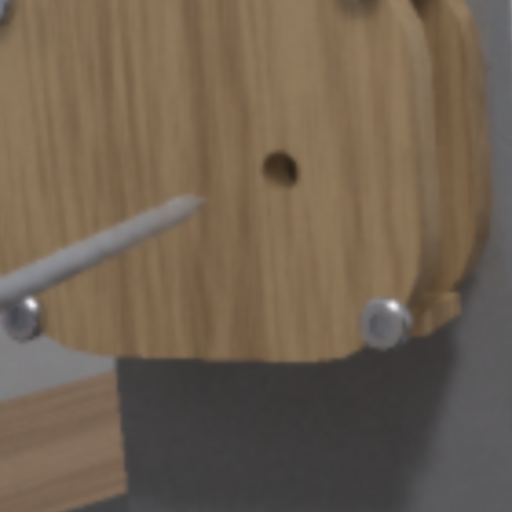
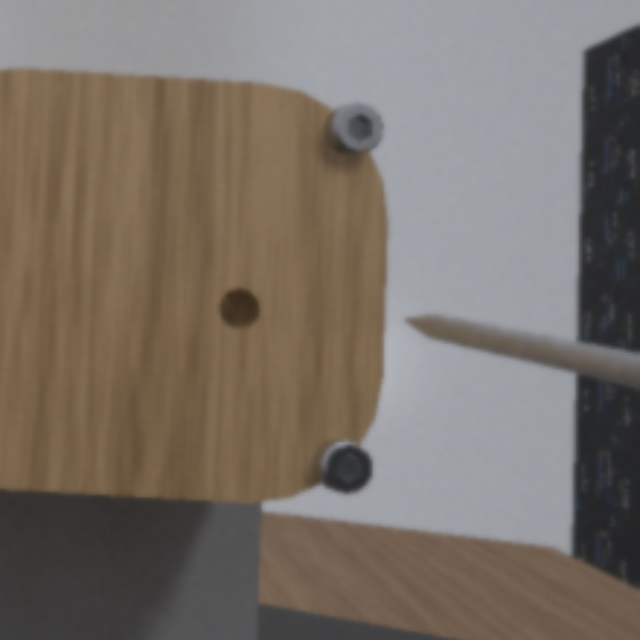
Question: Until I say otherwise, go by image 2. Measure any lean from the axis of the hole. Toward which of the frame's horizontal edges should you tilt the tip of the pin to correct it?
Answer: Toward the bottom edge
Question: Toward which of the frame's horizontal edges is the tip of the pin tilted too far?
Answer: Toward the top edge
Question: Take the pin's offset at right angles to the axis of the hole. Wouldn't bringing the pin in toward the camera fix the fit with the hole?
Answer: Yes
